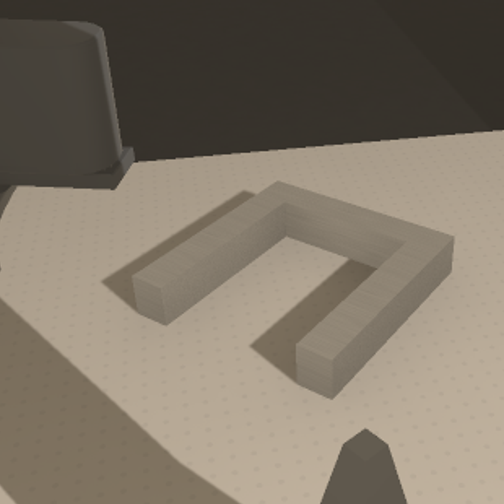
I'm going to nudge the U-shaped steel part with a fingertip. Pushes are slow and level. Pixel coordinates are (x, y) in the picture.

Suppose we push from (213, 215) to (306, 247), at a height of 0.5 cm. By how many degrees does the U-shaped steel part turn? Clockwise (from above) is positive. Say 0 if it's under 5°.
12
